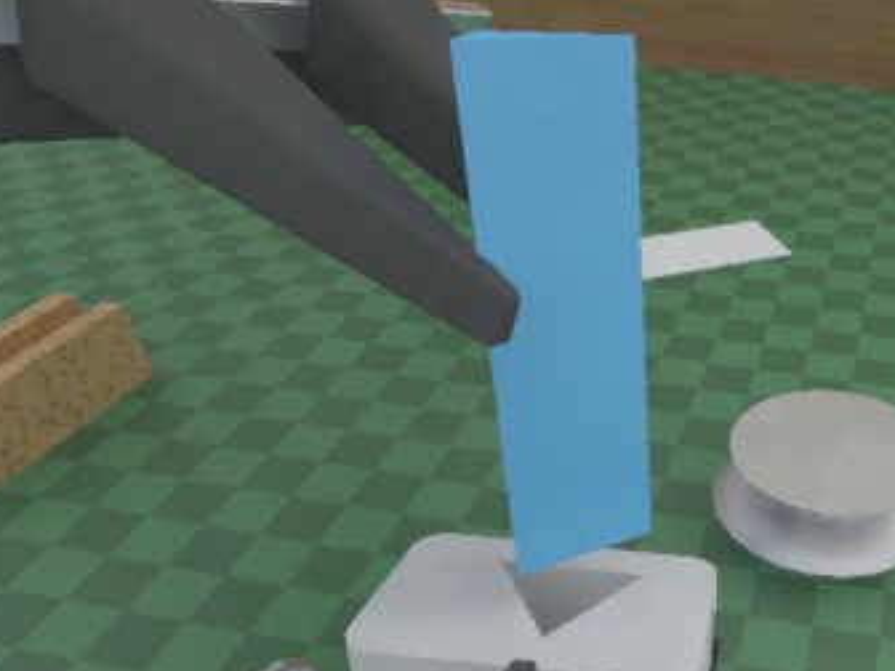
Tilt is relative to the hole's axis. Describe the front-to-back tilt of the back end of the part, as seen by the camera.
Leaning toward the camera
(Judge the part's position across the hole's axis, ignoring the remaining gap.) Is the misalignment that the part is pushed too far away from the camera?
Yes
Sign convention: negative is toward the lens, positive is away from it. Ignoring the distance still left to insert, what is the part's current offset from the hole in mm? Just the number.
3.1
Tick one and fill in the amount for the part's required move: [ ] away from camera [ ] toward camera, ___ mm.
Toward camera, 3.1 mm
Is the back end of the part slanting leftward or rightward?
It slants leftward.
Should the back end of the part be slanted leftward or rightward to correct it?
It should be slanted rightward.
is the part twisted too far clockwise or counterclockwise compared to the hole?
clockwise
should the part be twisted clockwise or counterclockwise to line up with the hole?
counterclockwise
